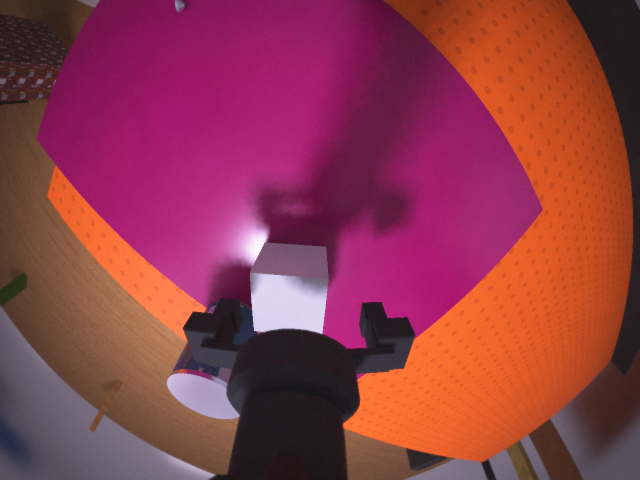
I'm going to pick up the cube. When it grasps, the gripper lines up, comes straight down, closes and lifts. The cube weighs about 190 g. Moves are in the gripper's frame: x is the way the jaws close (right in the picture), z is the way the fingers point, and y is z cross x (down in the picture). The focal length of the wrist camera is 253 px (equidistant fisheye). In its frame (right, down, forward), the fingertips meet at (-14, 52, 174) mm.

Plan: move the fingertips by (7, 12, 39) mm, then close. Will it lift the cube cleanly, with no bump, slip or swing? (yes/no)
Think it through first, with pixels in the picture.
Open fingertips: (261, 294) and (360, 296)
Their height above the table: 42 mm
Way in: a finger hits the cube at (257, 306).
Answer: no

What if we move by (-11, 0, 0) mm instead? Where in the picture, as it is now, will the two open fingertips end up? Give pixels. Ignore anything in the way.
(227, 309) and (345, 313)

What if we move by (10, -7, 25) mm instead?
(260, 284) and (369, 286)
